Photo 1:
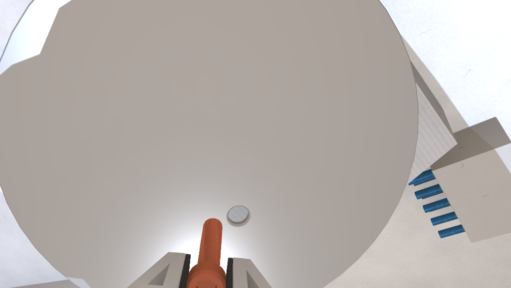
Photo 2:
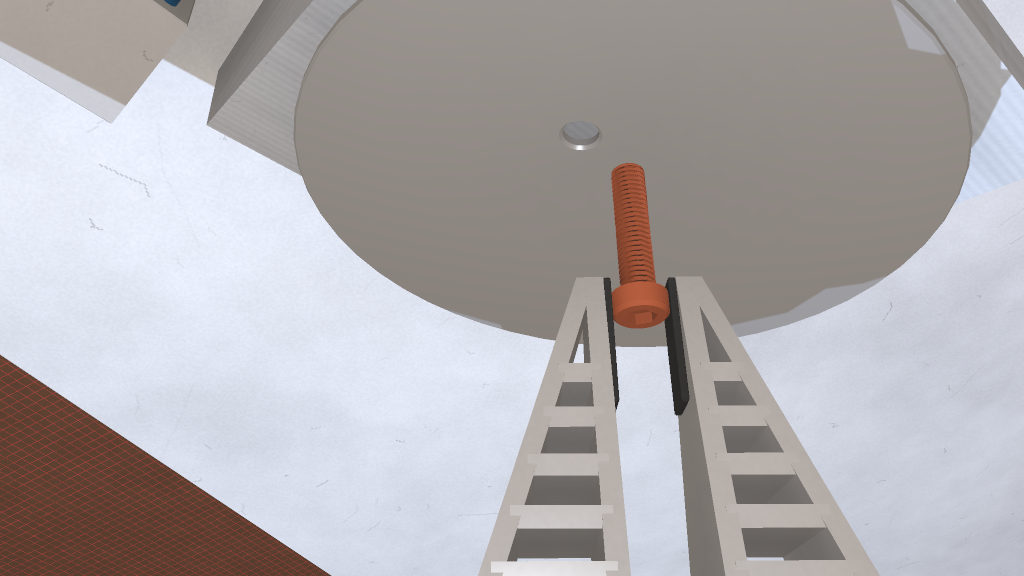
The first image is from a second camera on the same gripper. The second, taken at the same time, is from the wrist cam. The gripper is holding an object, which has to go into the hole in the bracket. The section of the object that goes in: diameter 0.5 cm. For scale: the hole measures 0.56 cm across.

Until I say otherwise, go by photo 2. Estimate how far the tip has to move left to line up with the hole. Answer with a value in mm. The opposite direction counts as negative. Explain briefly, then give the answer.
Tip at [627, 172], hole at [580, 136]
Gap along the axis ≈ 6.2 mm
Pushed straight in, it lands at [628, 140]
Its miss has a component of 48.5 px right
Scale that way ≈ 6.62 px/mm
Offset = 48.5 / 6.62 = 7.3 mm
Final answer: 7.3
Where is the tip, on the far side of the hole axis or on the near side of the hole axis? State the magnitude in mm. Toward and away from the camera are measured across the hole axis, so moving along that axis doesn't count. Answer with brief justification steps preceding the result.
Photo 2: tip at [627, 172], hole at [580, 136]
Photo 1: tip at [212, 226], hole at [238, 216]
Let g be the gap along the axis, d the offset away from photo 2's camera, and s the offset to the right in photo 2
s ≈ 7.3 mm
In photo 2 it looks 4.8 mm out along the axis: 0.75 g + 0.66 d - 0.03 s = 4.8
In photo 1 it looks 1.0 mm out along the axis: 0.5 g - 0.84 d - 0.23 s = 1.0
Solving: g = 6.2 mm, d = 0.5 mm
Final answer: 0.5 mm to the far side
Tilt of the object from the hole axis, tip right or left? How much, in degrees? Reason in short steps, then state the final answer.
Tip at [627, 172]
20 mm back along its center line: [638, 290]
If it were straight, that would be at [622, 289]
The difference has a component of 16.1 px right
At about 7.47 px/mm, that's 16.1 / 7.47 = 2.2 mm
Its rear end leans asin(2.2 / 20) = 6° that way, so its tip points left
Final answer: 6° left
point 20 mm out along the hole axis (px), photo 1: [248, 260]
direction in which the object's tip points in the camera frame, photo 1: [-0.05, -0.31, 0.95]
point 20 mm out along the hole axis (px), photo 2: [571, 245]
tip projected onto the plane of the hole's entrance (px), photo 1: [211, 214]
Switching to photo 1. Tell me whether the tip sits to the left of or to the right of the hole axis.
left
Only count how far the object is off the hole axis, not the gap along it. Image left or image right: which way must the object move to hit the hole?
Image right
